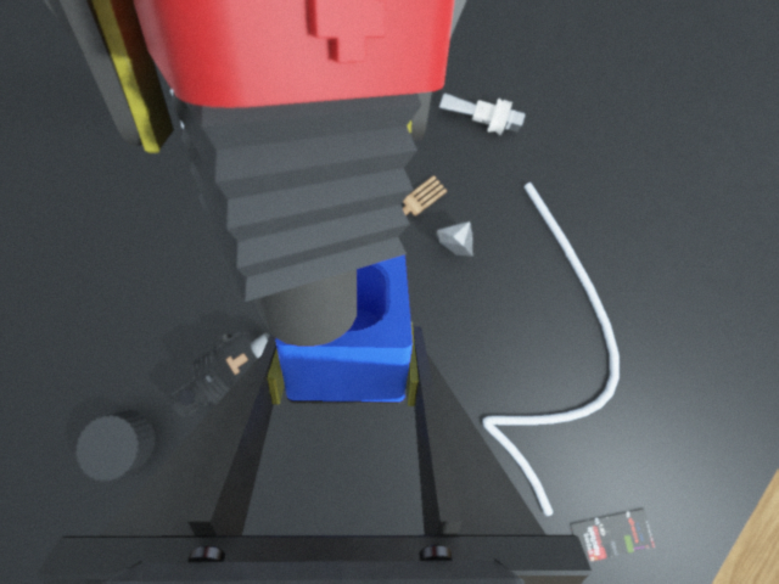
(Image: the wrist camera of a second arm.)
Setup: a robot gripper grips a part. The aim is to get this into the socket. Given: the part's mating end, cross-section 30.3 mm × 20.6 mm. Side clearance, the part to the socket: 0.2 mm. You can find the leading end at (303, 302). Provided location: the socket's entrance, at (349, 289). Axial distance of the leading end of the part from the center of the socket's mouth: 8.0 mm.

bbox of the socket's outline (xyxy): [309, 258, 386, 328]
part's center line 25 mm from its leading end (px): (292, 206)
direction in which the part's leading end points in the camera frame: [-0.06, 0.77, 0.64]
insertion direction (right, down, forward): [-0.06, 0.77, 0.64]
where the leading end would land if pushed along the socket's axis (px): (306, 326)

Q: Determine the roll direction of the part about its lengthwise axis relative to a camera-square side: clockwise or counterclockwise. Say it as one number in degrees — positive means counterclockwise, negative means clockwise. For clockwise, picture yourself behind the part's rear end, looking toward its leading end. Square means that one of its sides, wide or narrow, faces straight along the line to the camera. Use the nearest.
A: 16.5

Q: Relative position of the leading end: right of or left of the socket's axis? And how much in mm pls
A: 11.7 mm left

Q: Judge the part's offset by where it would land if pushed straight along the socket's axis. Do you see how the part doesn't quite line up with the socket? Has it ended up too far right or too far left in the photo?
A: It's ended up too far left.

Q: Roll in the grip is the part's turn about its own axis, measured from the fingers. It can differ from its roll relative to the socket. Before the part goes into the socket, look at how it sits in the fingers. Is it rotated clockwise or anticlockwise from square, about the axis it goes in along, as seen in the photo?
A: It's rotated anticlockwise from square.

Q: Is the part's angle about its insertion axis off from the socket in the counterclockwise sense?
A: Yes.

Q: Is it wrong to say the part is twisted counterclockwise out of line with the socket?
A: No

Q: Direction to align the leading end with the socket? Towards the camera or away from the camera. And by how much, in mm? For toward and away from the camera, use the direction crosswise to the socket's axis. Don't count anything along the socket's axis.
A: 13.5 mm away

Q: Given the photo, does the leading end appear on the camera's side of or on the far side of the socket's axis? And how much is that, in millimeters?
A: 13.5 mm to the camera's side
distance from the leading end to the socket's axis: 17.9 mm
